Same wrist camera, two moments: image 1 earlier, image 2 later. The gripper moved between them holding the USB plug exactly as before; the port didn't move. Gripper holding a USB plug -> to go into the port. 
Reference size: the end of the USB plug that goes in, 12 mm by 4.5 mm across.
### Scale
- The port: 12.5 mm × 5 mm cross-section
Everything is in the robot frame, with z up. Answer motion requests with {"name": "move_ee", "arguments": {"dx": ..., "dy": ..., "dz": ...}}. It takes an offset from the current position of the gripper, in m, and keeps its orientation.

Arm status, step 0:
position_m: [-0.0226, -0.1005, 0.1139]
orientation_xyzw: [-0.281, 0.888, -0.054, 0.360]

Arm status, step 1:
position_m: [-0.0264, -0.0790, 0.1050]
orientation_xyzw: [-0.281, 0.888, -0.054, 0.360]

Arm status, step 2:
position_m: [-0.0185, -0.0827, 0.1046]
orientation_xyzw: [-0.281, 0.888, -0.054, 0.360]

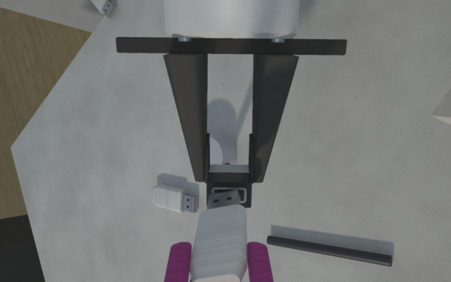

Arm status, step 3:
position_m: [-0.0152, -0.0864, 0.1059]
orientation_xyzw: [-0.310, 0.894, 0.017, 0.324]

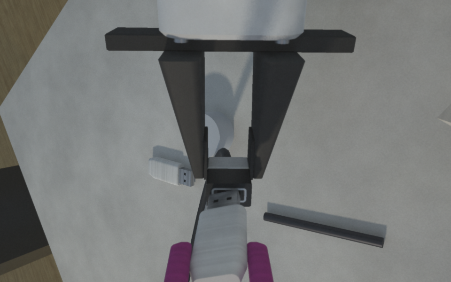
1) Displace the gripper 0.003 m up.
{"name": "move_ee", "arguments": {"dx": 0.0000, "dy": 0.0000, "dz": 0.0030}}
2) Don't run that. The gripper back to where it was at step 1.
{"name": "move_ee", "arguments": {"dx": -0.0112, "dy": 0.0074, "dz": -0.0009}}
